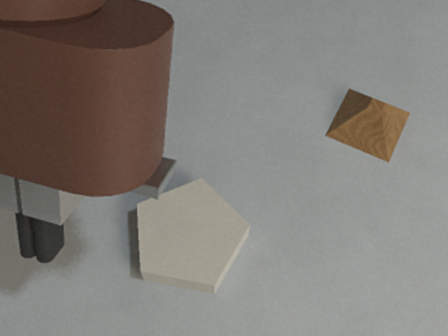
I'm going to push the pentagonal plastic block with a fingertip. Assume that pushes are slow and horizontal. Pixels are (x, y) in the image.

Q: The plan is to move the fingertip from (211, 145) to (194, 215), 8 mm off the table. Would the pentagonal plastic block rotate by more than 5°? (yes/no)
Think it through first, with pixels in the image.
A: In the image, it goes mostly down.
The center of mass is at (189, 236).
The push's line passes through the center of mass.
Pushing down, through the center of mass, slides it with almost no turn.
Answer: no
